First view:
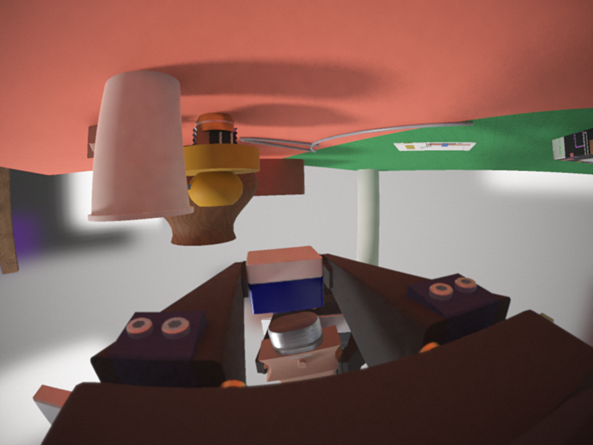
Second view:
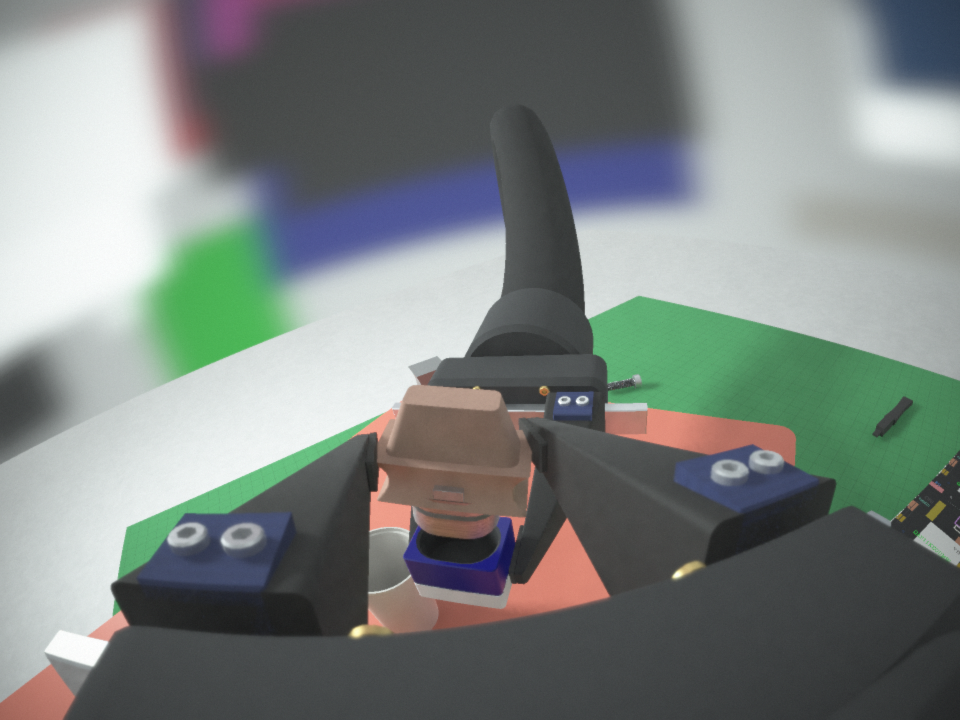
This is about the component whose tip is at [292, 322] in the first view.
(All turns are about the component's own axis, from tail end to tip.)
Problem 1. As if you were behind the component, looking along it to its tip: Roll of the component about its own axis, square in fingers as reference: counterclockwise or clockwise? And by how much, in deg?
18° clockwise
